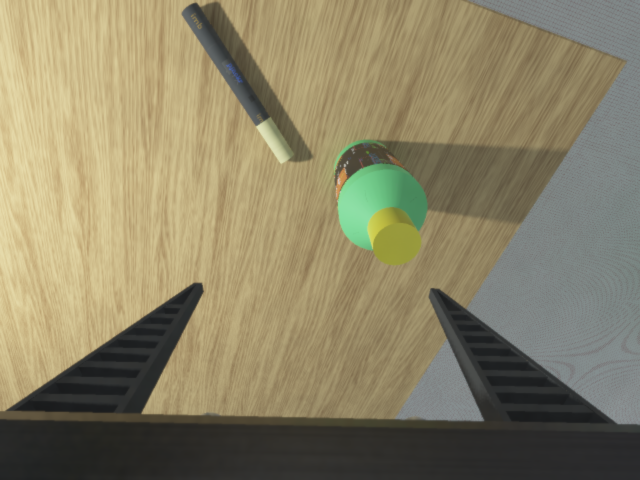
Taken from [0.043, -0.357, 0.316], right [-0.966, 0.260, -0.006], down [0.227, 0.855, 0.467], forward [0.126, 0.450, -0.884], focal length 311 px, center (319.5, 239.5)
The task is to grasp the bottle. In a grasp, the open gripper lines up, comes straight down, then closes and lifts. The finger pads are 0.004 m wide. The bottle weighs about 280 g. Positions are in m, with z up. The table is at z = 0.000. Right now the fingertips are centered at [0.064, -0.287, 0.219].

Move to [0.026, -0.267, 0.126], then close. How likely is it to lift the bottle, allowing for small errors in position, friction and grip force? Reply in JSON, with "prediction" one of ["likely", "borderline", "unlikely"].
{"prediction": "likely"}
